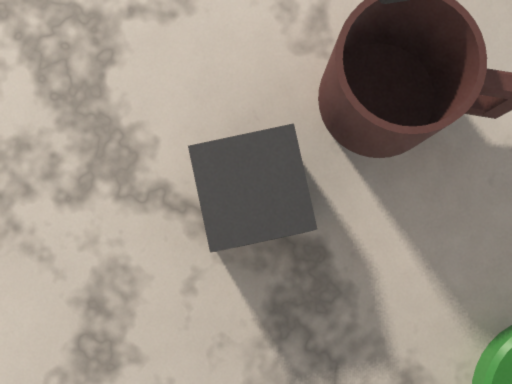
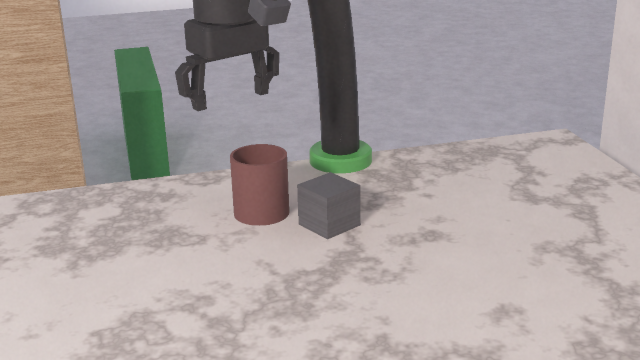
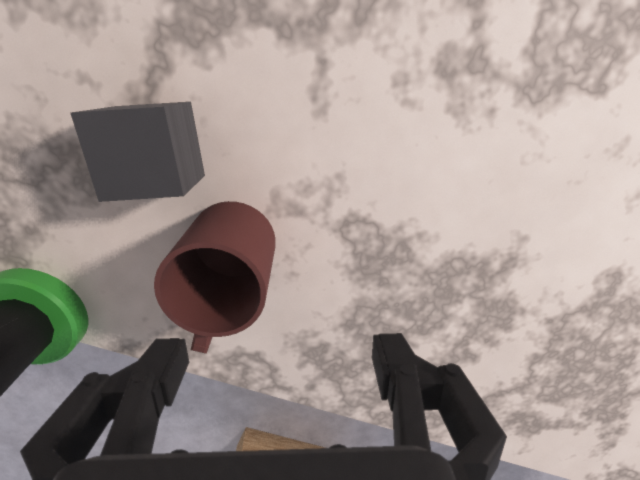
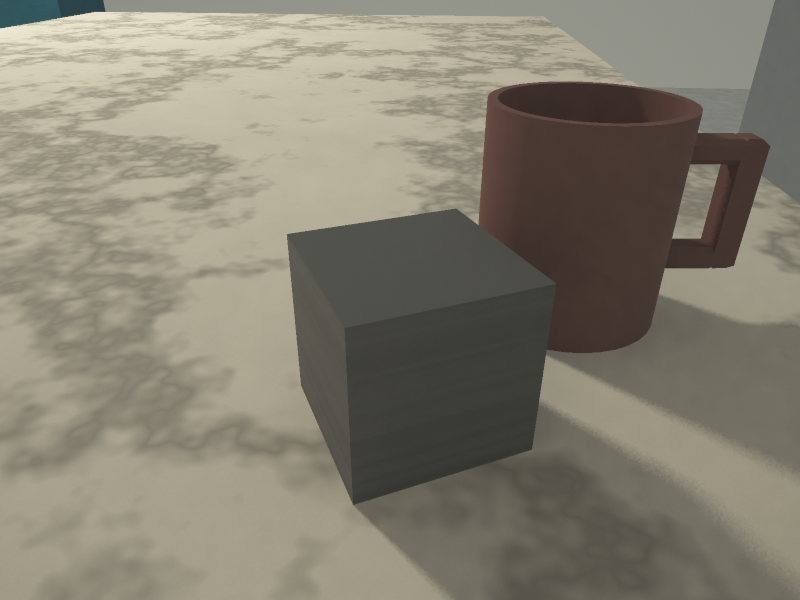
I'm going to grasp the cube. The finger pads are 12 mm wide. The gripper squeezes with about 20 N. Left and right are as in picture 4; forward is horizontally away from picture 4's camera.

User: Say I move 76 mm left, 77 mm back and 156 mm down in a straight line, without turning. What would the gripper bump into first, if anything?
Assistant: The cube
